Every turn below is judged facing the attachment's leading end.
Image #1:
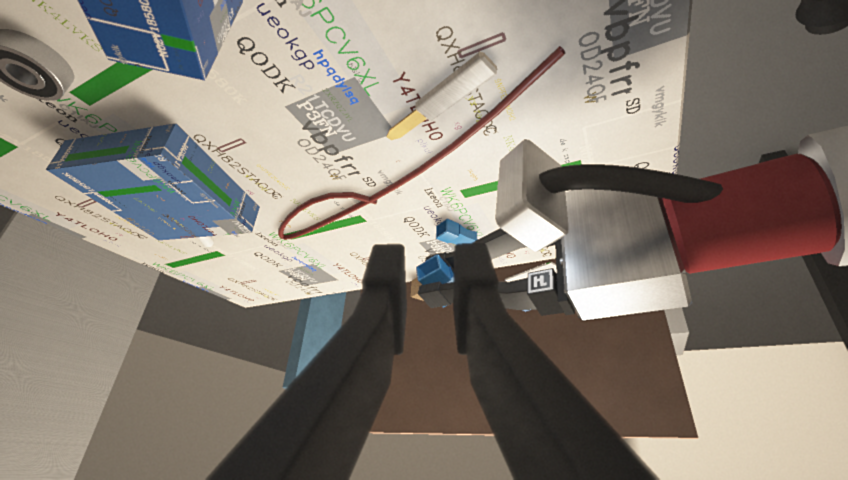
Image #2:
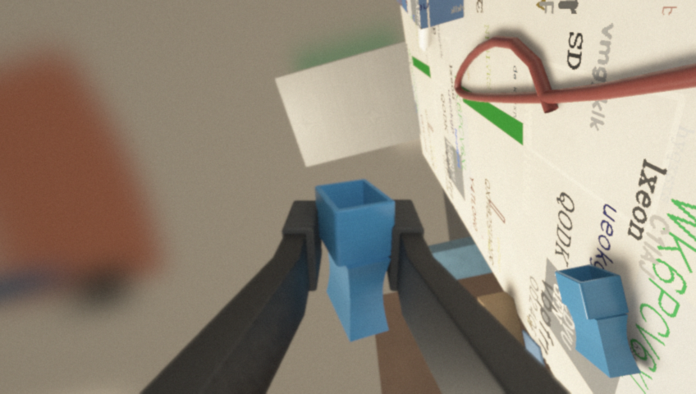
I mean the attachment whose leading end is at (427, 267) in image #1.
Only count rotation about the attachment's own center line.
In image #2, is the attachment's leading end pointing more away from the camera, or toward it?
Toward

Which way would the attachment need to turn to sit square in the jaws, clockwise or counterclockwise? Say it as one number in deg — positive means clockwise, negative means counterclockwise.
+20
